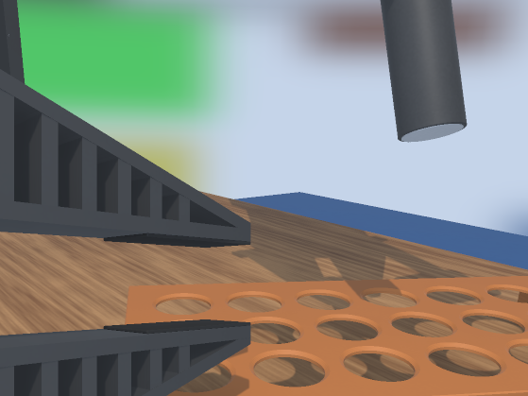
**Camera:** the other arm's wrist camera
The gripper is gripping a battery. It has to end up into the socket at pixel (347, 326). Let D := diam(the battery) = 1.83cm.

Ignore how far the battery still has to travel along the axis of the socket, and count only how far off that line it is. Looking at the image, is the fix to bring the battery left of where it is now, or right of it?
The fix is to bring it left.
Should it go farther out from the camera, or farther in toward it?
Farther out from the camera, 8.5 mm.
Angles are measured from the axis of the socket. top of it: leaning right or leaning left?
left
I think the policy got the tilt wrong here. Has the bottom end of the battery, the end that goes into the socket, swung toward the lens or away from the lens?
toward
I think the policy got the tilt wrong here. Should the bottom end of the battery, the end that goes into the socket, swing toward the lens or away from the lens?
away
